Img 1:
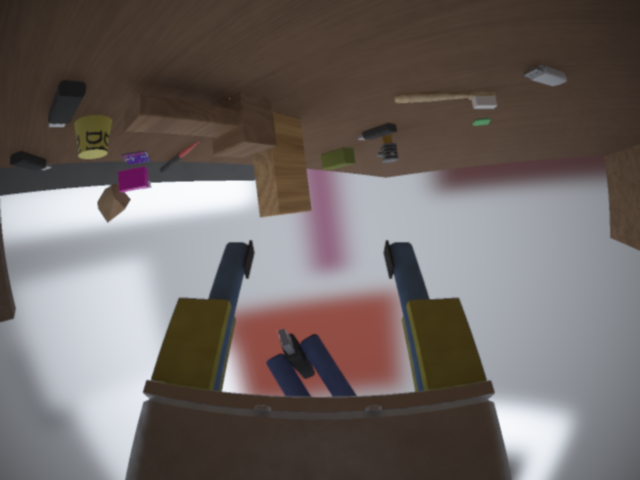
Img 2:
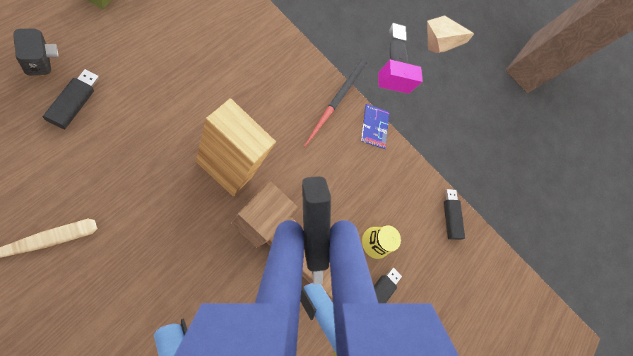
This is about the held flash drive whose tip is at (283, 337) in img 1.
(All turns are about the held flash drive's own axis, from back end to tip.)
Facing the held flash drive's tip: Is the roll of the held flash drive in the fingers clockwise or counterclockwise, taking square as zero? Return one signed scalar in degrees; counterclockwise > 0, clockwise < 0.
-9.4

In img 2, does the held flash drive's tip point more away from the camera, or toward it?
Away

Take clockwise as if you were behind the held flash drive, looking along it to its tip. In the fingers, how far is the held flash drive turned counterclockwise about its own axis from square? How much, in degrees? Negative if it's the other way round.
9.4

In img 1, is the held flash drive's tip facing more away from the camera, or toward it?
Toward
